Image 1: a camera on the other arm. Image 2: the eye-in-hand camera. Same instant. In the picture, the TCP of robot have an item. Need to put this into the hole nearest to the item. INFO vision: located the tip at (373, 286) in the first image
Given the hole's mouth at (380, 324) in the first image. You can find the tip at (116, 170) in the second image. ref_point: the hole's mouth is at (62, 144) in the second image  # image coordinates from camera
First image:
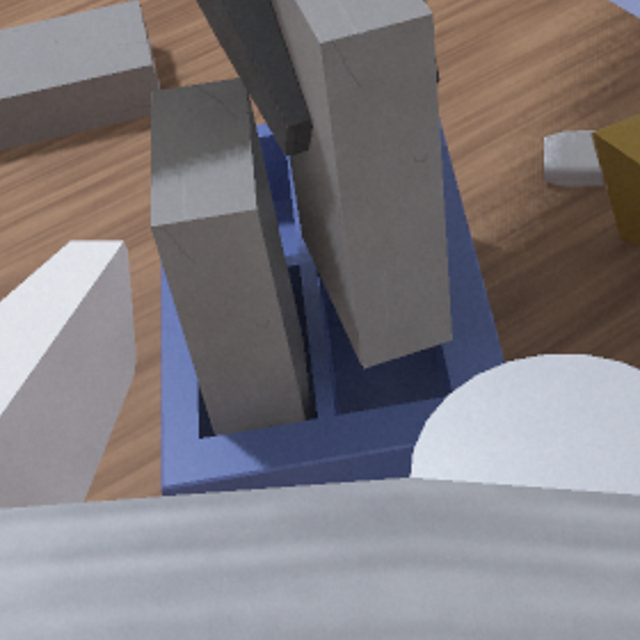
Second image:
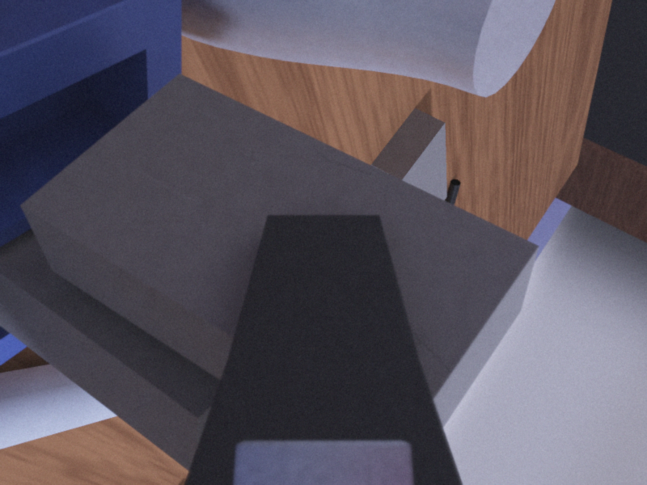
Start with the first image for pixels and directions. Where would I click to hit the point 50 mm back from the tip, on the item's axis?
(350, 82)
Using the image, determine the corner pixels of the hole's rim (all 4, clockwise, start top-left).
(315, 261), (419, 244), (453, 395), (335, 415)
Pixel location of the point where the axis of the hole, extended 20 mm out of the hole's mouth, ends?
(368, 253)
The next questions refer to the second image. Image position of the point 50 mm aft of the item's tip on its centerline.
(342, 296)
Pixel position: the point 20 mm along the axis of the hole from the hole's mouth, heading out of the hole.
(139, 192)
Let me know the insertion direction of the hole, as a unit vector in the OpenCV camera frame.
[-0.80, -0.47, 0.37]
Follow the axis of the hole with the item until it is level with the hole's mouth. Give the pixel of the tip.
(69, 141)
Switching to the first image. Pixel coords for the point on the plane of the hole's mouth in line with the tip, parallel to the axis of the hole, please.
(380, 330)
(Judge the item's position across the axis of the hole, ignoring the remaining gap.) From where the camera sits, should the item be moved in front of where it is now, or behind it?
behind
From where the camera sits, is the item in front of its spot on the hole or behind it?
in front
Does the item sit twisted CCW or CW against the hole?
It sits twisted 12° CCW.
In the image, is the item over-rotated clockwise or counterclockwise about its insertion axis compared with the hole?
counterclockwise
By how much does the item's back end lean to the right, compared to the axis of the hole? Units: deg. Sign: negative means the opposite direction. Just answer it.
+2
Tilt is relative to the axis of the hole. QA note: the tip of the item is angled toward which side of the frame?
Left
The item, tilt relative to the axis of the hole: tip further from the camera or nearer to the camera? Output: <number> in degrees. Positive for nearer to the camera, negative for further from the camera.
-1
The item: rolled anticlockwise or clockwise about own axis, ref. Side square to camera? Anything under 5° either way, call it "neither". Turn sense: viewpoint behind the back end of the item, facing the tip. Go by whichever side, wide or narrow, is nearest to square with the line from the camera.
Anticlockwise
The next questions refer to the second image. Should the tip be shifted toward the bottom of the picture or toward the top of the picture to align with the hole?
Down
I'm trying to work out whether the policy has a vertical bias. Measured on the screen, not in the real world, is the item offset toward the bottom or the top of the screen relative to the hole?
Top
